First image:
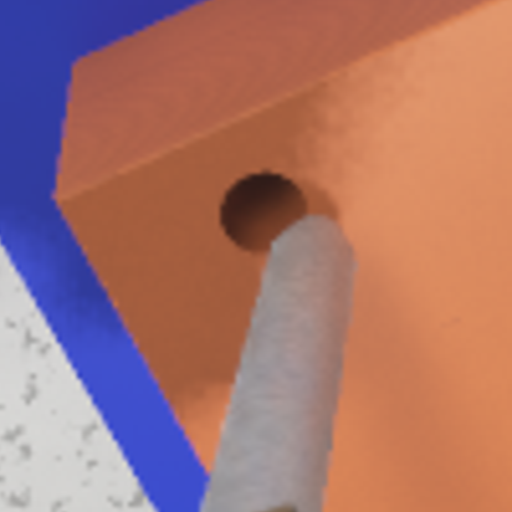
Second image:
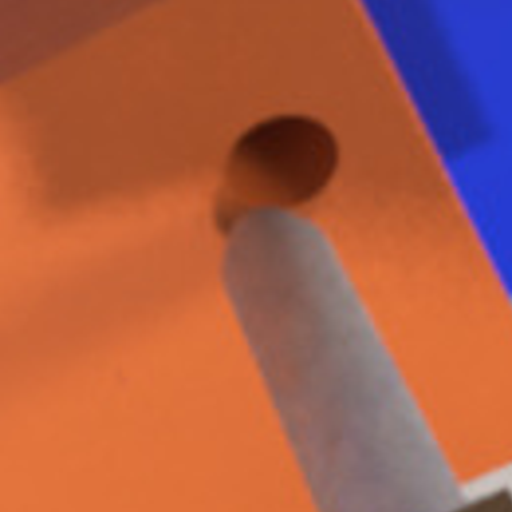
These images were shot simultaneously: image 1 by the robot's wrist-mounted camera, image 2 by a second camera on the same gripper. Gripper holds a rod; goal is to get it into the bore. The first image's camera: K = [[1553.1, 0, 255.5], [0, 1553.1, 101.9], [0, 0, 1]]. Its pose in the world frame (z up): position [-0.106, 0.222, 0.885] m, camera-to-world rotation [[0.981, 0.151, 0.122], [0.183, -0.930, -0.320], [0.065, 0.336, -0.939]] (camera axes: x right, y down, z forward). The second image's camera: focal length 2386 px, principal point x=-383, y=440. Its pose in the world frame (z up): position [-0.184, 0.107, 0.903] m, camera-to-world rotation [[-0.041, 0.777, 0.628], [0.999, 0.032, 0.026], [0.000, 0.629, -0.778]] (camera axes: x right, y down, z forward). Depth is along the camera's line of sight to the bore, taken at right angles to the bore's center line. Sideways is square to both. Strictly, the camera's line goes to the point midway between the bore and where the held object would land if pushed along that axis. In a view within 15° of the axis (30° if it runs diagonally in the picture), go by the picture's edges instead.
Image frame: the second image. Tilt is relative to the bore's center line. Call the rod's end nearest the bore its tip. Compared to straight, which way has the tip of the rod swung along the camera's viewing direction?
Away from the camera
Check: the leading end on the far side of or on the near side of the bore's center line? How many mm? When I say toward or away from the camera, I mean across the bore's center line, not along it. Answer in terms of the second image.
4.2 mm to the far side
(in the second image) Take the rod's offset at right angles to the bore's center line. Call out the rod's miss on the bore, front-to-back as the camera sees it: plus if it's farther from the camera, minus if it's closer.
+4.2 mm
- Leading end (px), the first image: x=317, y=240
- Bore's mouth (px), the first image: x=264, y=213
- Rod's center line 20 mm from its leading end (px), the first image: x=296, y=341
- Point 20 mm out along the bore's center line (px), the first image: x=280, y=306
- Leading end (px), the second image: x=264, y=239
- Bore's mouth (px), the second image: x=281, y=163
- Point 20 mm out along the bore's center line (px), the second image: x=342, y=314
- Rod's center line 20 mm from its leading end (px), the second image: x=317, y=352
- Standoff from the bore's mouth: 2.8 mm
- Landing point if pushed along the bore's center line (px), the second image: x=257, y=219
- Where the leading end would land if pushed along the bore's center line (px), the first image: x=314, y=228
